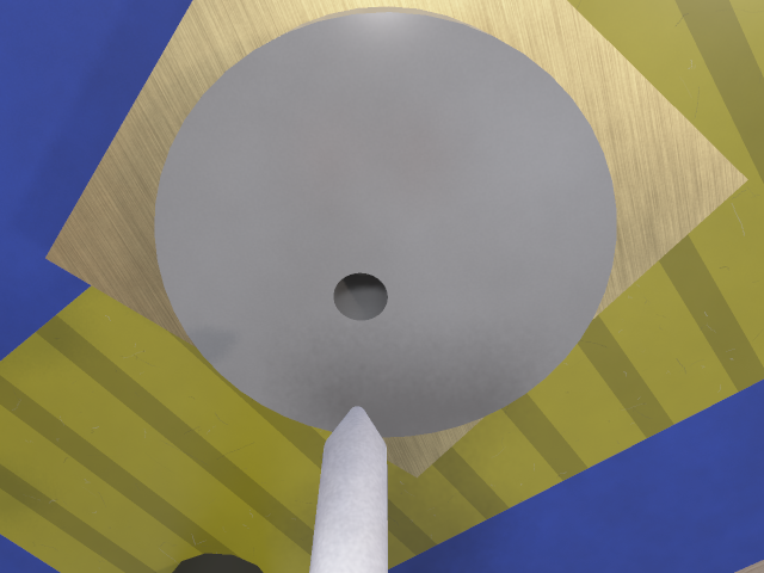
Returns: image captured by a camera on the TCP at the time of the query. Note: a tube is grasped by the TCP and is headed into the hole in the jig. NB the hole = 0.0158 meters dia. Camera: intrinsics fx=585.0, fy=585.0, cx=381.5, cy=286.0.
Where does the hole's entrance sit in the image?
(360, 297)
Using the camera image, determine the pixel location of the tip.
(357, 411)
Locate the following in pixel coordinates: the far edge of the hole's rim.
(359, 320)
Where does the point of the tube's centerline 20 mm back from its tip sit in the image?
(353, 487)
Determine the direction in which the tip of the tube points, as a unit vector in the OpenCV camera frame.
[0.00, -0.50, 0.87]
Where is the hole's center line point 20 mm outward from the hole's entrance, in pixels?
(358, 334)
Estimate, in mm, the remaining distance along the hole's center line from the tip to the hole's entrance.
52.2 mm
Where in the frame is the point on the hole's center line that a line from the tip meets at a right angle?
(352, 415)
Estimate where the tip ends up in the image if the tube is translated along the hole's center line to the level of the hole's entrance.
(364, 294)
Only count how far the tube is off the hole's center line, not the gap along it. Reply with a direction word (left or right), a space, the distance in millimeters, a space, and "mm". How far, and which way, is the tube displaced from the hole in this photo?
right 0.9 mm
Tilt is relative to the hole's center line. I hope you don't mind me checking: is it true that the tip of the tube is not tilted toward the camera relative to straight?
No
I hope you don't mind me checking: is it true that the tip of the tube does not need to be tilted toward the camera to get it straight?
Yes
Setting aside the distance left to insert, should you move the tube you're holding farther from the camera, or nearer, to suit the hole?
Farther
